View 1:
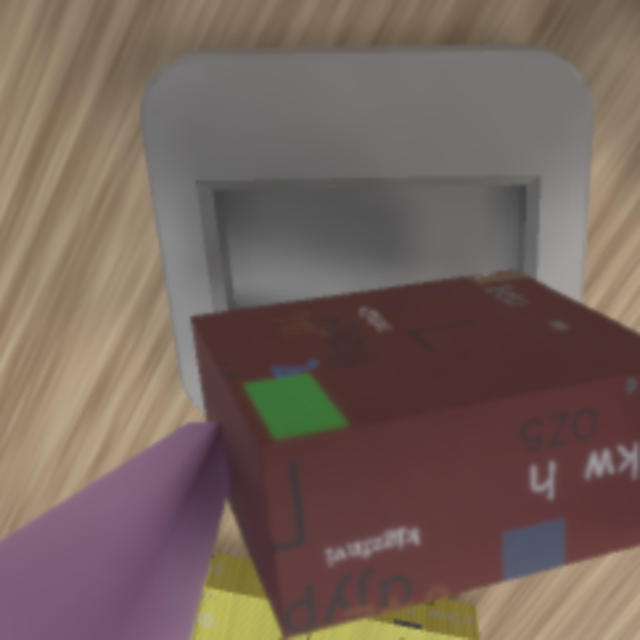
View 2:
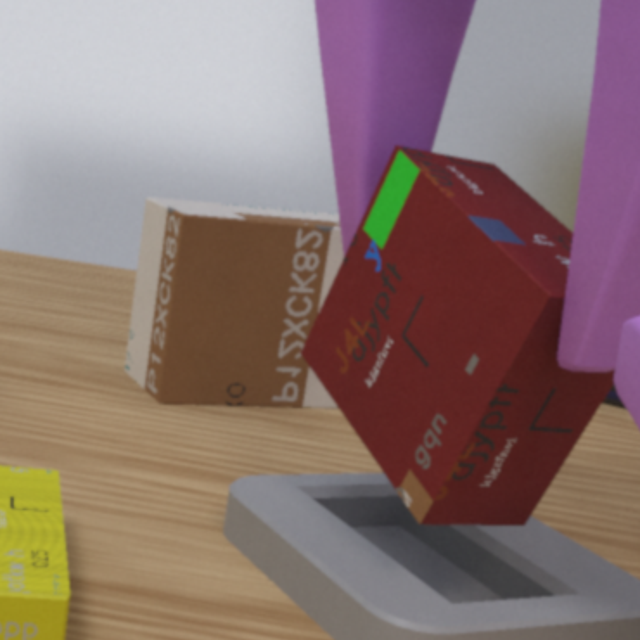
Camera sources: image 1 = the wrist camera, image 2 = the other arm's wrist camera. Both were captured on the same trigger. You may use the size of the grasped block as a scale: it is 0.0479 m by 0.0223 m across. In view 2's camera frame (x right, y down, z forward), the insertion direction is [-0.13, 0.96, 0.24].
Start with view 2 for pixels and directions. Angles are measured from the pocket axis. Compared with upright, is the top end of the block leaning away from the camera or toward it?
toward

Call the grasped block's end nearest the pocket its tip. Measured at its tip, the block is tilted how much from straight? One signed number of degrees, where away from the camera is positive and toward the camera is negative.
+14°

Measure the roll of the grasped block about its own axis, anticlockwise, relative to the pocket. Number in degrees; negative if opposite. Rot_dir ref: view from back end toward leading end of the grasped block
1

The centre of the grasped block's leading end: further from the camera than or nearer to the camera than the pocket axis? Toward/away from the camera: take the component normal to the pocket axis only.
Nearer

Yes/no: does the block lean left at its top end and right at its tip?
no

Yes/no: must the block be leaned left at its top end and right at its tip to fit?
yes
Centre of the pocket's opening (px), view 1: [373, 264]
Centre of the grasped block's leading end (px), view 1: [366, 365]
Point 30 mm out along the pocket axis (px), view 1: [365, 335]
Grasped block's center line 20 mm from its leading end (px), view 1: [413, 413]
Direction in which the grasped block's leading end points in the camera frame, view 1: [-0.37, -0.37, 0.85]
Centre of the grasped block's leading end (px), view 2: [405, 435]
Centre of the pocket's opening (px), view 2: [427, 535]
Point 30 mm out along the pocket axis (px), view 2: [457, 383]
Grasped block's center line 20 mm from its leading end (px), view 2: [453, 345]
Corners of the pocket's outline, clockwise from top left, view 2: [308, 489], [405, 486], [565, 589], [454, 597]
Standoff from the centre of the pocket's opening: 19.8 mm
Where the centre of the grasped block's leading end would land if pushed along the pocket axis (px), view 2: [386, 536]
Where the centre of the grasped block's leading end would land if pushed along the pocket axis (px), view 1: [371, 316]
